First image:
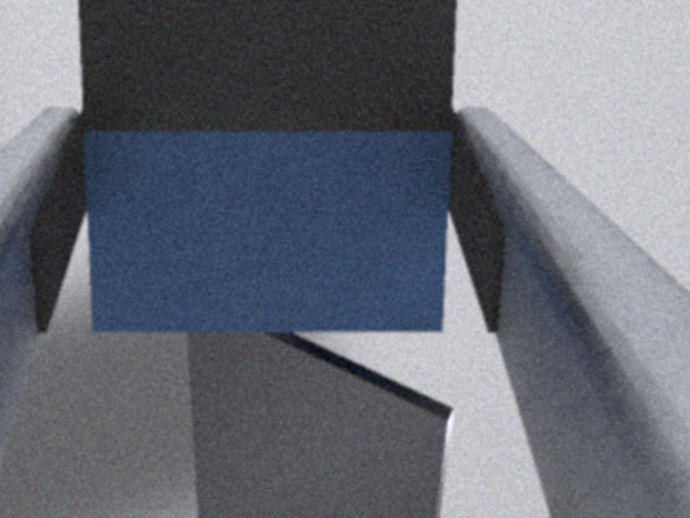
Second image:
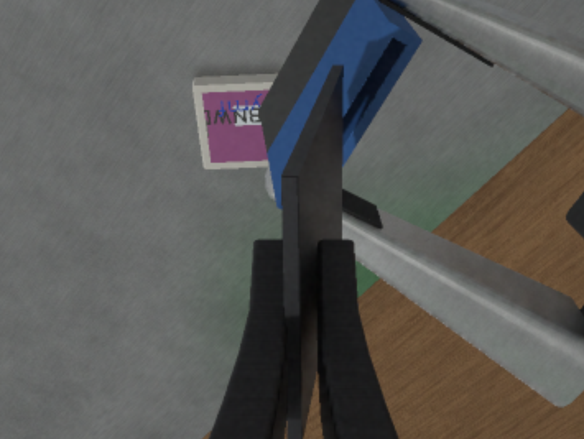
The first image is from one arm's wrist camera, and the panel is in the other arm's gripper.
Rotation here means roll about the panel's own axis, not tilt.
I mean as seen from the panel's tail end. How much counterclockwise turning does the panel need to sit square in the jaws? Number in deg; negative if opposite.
-1
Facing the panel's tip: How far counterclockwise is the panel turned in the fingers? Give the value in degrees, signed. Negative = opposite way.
-1
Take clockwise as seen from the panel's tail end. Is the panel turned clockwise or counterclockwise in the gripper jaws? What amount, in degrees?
1 deg counterclockwise
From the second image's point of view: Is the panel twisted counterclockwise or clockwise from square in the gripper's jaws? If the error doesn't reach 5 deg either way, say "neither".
neither
